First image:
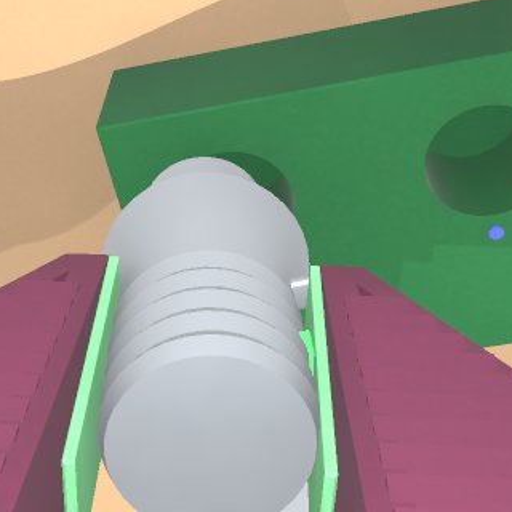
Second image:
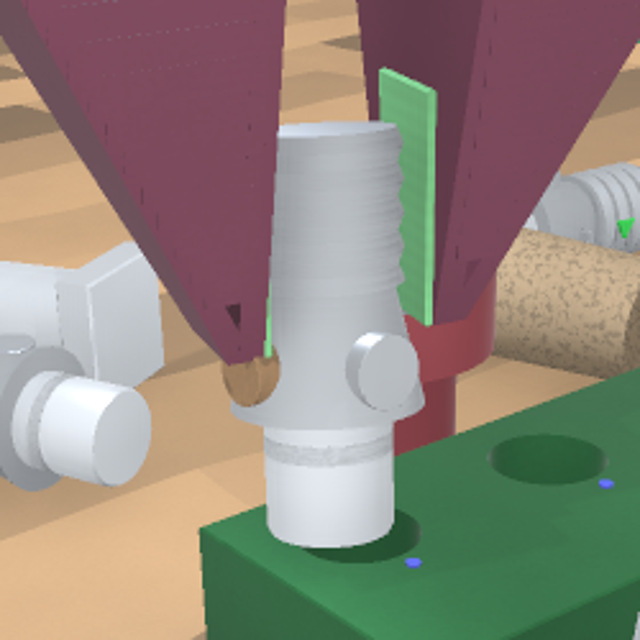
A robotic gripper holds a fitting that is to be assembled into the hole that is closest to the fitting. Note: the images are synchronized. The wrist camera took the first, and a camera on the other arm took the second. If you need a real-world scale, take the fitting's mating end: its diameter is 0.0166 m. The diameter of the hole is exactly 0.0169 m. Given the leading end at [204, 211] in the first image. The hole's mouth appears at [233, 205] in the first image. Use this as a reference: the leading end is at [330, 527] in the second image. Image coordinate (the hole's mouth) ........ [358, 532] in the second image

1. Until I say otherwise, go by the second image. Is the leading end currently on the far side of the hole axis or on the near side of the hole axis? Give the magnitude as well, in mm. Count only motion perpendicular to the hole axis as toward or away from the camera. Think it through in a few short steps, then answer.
The second image: leading end at [330, 527], hole at [358, 532]
The first image: leading end at [204, 211], hole at [233, 205]
Let g be the gap along the axis, d the offset away from the second image's camera, and s the offset to the right in the second image
s ≈ -3.6 mm
In the second image it looks 0.8 mm out along the axis: 0.88 g + 0.47 d = 0.8
In the first image it looks 0.9 mm out along the axis: 0.52 g - 0.78 d + 0.35 s = 0.9
Solving: g = 1.8 mm, d = -1.6 mm
Answer: 1.6 mm to the near side
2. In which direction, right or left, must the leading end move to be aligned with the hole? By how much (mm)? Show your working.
Leading end at [330, 527], hole at [358, 532]
Gap along the axis ≈ 1.8 mm
Pushed straight in, it lands at [331, 538]
Its miss has a component of 27.0 px left
Scale that way ≈ 7.55 px/mm
Offset = 27.0 / 7.55 = 3.6 mm
Answer: 3.6 mm right
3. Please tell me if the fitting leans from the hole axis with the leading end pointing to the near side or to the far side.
Near side
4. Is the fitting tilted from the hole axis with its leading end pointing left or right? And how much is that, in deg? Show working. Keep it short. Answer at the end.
Leading end at [330, 527]
50 mm back along its center line: [319, 133]
If it were straight, that would be at [322, 144]
The difference has a component of 3.7 px left
At about 8.51 px/mm, that's 3.7 / 8.51 = 0.4 mm
Its back end leans asin(0.4 / 50) = 0° that way
Answer: 0°
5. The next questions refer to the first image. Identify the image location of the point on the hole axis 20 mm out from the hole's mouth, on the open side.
[230, 293]
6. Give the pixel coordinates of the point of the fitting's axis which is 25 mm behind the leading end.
[206, 302]
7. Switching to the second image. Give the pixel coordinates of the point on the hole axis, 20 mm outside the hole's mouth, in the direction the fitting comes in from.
[356, 393]
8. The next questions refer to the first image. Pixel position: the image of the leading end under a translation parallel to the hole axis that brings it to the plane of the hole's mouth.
[204, 205]
